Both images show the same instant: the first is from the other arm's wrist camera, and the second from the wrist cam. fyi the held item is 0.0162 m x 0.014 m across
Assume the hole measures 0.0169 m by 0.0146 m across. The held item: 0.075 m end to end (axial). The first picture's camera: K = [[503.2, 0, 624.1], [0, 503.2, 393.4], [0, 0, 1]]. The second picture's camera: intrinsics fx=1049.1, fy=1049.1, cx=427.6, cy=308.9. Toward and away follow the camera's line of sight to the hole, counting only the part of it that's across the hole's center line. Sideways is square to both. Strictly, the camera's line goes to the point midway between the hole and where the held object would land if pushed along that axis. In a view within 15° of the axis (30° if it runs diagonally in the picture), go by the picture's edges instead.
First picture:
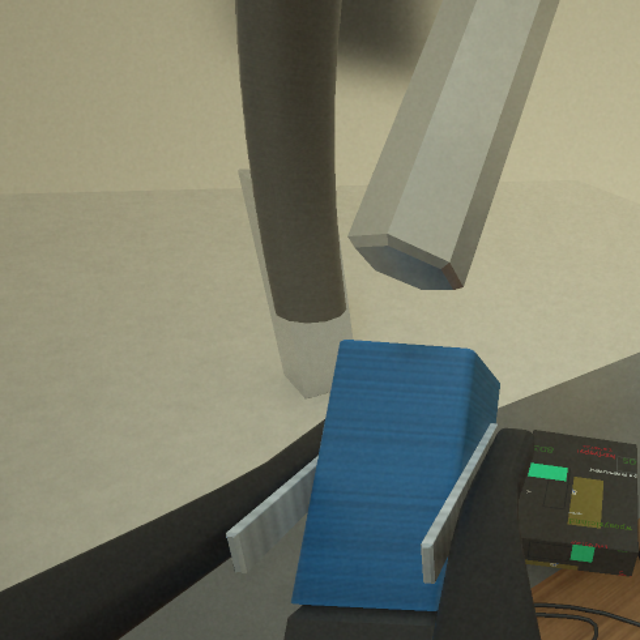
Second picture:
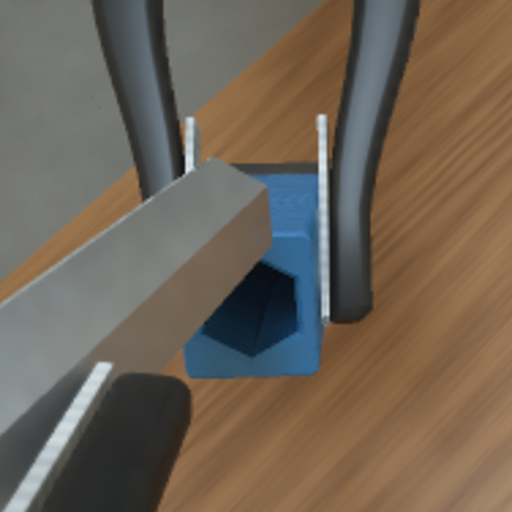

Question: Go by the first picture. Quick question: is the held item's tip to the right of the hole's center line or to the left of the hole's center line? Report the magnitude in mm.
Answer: left, 5 mm
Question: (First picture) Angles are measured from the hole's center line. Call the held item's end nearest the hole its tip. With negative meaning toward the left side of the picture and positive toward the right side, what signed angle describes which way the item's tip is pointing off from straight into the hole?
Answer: -9°
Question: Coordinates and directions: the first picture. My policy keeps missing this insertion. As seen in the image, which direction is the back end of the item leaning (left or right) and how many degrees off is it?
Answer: Right, 9 degrees
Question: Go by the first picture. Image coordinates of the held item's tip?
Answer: (406, 269)
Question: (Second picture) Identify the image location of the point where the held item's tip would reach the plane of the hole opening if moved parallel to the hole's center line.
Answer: (231, 196)
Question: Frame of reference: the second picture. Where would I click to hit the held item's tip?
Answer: (222, 213)
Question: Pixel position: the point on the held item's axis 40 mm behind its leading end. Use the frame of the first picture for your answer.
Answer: (488, 46)
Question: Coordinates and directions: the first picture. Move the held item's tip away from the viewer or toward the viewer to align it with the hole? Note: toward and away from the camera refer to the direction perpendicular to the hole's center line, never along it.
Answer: away
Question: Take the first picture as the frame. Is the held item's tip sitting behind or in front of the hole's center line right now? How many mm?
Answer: in front, 16 mm
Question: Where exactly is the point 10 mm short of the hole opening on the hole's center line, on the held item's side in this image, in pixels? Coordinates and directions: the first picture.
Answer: (438, 308)
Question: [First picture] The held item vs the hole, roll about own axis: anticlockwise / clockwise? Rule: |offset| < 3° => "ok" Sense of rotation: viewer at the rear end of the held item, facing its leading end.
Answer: ok
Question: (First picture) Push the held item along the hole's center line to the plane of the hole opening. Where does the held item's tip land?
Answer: (396, 330)
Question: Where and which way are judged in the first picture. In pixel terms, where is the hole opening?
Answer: (430, 363)
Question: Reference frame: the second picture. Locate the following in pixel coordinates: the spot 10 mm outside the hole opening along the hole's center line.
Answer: (238, 333)
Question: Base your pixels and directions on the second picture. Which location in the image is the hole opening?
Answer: (246, 308)
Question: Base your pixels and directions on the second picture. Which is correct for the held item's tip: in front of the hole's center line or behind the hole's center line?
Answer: in front
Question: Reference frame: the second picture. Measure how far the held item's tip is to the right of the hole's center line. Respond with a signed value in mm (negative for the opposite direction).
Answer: -8
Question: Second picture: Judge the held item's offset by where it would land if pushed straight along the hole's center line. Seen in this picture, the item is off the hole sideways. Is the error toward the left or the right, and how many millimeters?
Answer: Toward the left, 8 mm
